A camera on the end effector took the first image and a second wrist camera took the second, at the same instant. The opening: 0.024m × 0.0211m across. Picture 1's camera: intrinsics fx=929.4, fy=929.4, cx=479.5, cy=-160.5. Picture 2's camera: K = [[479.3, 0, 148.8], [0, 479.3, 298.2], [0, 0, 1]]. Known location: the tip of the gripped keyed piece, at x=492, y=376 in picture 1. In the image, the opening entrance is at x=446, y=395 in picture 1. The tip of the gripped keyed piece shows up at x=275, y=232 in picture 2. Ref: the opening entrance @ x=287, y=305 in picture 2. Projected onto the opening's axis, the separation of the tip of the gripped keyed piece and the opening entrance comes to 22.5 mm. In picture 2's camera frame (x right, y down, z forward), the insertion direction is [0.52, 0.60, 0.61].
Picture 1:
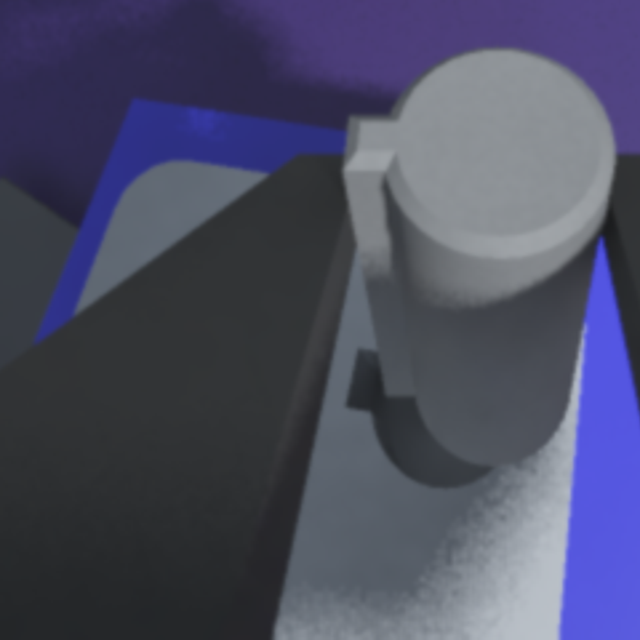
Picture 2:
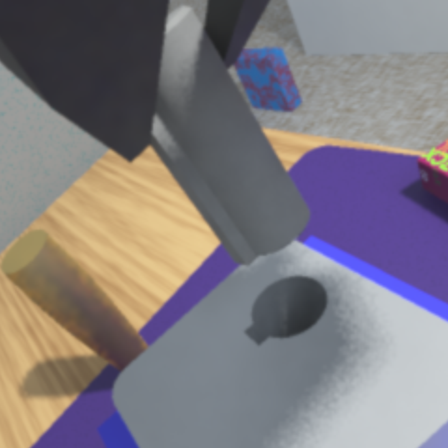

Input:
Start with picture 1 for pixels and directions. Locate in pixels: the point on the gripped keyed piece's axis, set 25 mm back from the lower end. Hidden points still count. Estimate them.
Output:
x=495, y=284
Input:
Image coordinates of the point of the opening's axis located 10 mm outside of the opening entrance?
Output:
x=442, y=384
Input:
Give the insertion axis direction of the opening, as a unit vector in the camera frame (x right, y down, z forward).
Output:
[0.03, 0.61, 0.79]
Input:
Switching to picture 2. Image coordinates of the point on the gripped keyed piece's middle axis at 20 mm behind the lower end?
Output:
x=234, y=167
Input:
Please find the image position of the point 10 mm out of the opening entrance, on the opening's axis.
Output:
x=274, y=283
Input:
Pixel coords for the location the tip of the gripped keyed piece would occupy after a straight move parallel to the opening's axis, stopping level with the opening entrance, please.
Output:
x=305, y=288
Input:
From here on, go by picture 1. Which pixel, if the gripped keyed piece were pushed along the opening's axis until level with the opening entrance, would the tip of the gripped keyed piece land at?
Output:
x=495, y=402
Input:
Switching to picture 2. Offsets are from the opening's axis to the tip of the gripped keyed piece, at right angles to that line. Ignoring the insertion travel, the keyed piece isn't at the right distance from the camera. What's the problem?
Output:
It's too far from the camera.
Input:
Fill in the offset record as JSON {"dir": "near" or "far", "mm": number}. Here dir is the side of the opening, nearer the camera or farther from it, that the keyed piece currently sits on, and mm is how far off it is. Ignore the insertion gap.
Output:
{"dir": "far", "mm": 2.6}
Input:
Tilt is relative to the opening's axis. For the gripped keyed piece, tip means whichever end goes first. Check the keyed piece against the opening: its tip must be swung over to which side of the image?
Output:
Left
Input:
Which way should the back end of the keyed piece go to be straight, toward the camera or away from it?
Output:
Toward the camera, by 10°.
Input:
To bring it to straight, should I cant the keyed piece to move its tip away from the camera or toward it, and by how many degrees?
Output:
Tip away from the camera, 10°
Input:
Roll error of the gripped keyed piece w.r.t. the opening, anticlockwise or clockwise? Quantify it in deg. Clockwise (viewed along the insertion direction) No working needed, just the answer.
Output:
10 degrees anticlockwise
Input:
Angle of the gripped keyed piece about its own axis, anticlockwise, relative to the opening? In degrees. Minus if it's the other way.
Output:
10
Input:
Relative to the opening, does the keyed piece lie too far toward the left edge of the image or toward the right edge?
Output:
It lies too far toward the right edge.
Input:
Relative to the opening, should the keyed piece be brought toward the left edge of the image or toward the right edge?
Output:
It should be brought toward the left edge.
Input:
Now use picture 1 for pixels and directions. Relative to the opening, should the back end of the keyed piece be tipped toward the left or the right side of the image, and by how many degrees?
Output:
Toward the left side, 2 degrees
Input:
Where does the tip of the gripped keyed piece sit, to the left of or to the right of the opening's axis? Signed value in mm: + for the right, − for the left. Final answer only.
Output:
6.7
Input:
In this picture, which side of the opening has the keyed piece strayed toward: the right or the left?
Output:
It has strayed toward the right.
